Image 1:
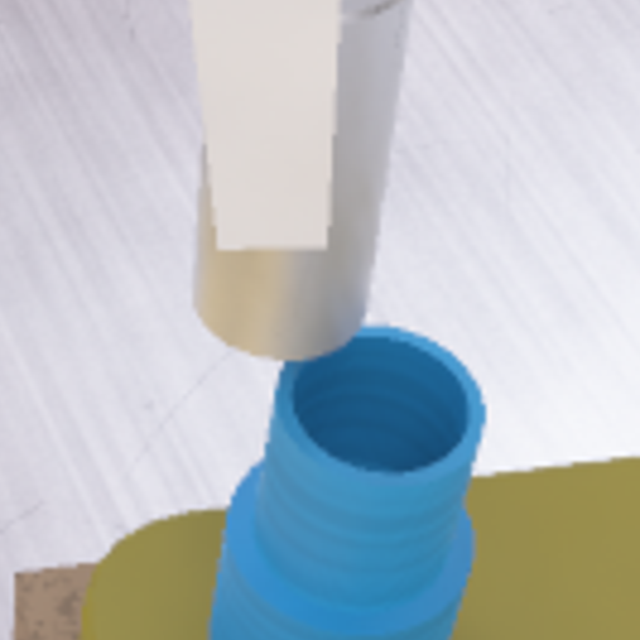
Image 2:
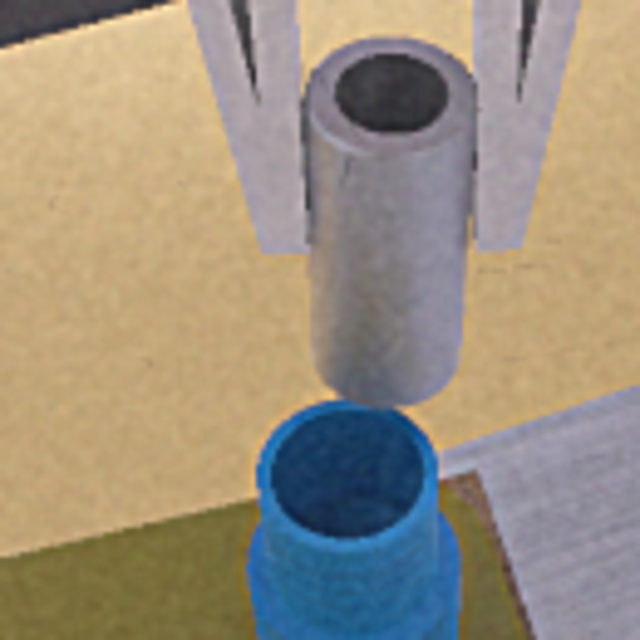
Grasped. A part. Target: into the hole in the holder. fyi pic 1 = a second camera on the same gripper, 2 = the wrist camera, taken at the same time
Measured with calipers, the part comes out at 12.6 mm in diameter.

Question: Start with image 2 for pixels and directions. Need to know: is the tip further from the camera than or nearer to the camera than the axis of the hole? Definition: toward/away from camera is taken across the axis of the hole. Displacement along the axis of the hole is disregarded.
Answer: further
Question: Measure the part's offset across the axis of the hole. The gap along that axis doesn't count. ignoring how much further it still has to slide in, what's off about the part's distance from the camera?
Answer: it's too far
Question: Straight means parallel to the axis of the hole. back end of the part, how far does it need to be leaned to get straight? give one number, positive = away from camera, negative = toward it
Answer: -2°
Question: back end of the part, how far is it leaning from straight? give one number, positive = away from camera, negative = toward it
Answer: +2°
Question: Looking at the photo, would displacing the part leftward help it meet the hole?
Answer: Yes
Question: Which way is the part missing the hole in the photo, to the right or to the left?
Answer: It's missing it to the right.
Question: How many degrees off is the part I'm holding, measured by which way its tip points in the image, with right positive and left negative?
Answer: -2°
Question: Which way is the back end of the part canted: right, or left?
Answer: It's canted right.
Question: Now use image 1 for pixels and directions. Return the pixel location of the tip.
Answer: [280, 296]
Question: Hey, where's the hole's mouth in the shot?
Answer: [381, 403]
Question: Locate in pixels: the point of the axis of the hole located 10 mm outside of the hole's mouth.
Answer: [402, 309]
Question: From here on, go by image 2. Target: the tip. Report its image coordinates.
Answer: [386, 349]
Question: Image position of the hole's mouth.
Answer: [347, 473]
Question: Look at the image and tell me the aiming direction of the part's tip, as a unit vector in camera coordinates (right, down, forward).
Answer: [-0.05, 0.54, 0.84]
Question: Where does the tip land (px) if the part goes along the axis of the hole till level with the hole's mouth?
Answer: [387, 393]
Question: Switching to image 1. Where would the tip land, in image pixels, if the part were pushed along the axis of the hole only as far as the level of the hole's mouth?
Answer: [269, 358]
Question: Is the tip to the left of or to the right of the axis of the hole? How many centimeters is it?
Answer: 0.86 cm left
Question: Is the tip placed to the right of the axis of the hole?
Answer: no
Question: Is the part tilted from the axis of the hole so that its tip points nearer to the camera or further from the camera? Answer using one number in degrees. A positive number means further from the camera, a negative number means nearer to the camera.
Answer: -2
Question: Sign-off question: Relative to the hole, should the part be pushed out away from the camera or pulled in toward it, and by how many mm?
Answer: In toward the camera, 2.2 mm
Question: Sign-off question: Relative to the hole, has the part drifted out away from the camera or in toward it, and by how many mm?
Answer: Out away from the camera, 2.2 mm
